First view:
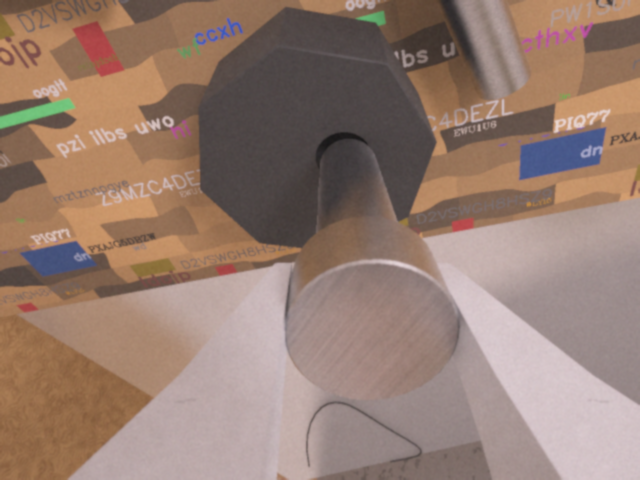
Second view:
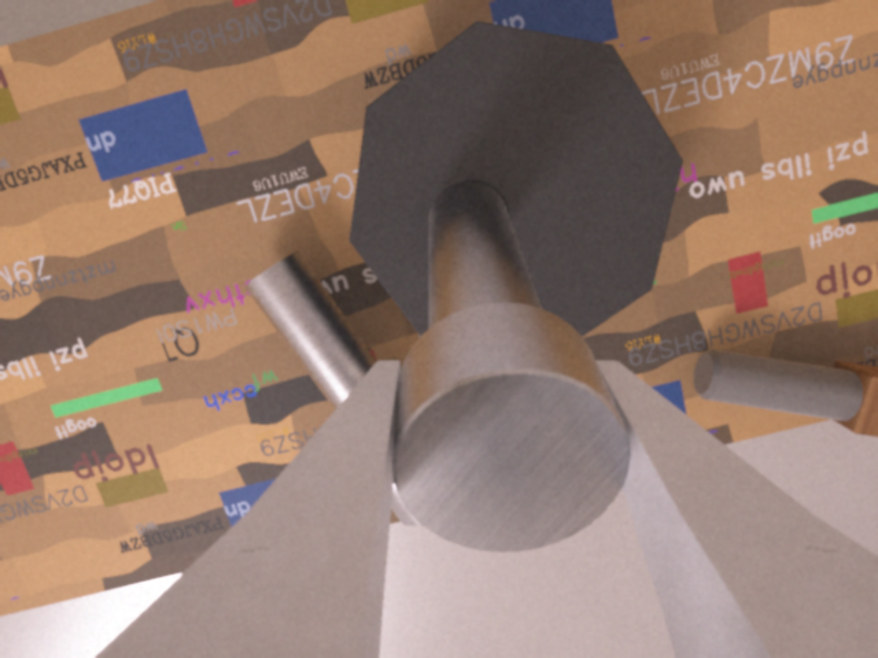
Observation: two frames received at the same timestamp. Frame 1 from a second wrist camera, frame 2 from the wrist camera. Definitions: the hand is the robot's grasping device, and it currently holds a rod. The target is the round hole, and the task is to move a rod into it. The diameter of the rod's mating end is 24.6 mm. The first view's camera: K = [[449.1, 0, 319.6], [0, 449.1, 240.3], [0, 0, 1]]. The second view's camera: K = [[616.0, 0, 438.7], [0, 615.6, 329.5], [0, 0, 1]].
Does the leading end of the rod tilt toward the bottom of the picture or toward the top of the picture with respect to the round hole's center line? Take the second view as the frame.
up
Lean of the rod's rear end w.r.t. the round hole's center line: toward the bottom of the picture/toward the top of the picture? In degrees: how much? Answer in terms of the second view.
16° down
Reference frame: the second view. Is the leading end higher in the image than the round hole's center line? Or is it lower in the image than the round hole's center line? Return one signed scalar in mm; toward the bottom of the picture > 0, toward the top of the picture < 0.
-0.1
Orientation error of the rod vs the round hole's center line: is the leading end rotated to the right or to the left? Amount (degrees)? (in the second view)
1° left
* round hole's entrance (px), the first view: (343, 157)
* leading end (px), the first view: (348, 167)
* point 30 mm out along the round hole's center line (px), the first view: (346, 197)
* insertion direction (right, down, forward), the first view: [0.00, -0.67, 0.74]
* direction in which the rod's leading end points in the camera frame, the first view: [0.02, -0.45, 0.89]
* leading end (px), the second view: (468, 220)
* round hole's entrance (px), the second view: (472, 219)
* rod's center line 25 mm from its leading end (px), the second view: (473, 249)
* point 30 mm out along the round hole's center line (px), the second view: (478, 224)
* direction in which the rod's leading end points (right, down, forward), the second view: [-0.02, -0.48, 0.88]
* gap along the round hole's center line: 8.1 mm
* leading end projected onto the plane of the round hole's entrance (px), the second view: (466, 218)
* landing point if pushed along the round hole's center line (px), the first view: (347, 157)
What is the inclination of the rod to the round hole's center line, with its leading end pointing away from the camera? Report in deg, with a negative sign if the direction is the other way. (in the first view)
16
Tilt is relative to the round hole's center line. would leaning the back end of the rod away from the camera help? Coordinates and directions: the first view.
yes
